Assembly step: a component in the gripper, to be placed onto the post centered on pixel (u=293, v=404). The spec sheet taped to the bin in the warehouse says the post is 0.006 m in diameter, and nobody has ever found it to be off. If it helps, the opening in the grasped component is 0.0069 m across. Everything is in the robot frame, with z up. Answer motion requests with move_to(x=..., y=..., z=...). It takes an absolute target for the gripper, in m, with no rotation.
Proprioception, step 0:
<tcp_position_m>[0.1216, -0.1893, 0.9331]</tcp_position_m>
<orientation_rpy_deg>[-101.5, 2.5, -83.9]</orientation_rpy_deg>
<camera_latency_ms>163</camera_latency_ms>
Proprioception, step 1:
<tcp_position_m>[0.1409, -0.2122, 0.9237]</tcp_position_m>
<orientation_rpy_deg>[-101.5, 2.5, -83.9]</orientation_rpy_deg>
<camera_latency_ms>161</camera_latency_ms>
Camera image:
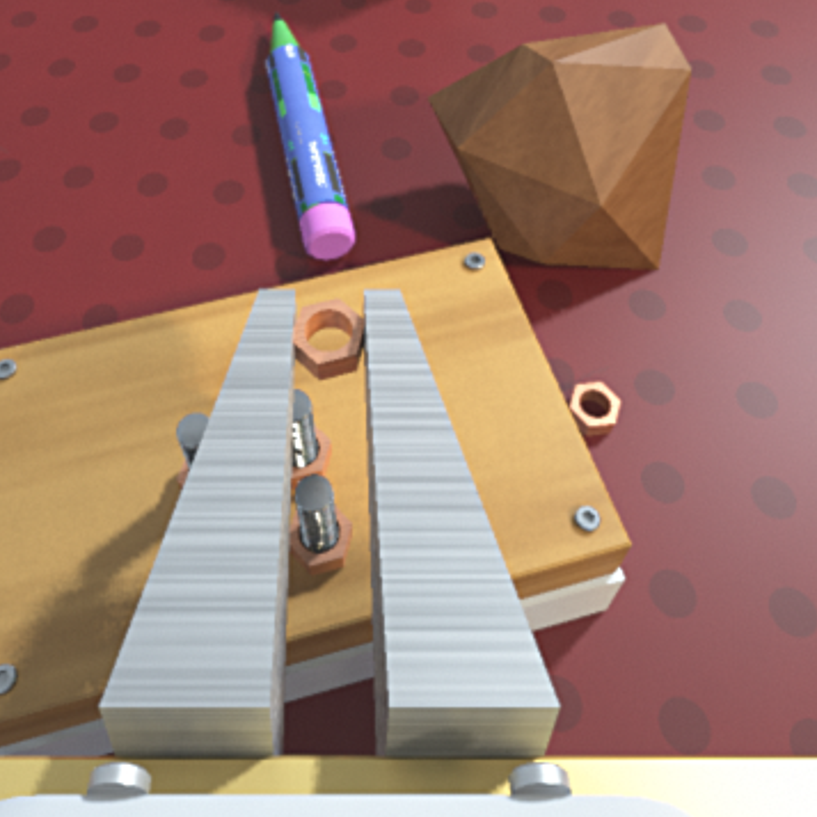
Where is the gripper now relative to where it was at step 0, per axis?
[0.0193, -0.0229, -0.0094]
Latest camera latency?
161 ms
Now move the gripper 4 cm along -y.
move_to(x=0.1409, y=-0.2522, z=0.9237)
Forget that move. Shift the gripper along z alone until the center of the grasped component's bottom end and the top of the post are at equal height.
move_to(x=0.1409, y=-0.2122, z=0.9063)
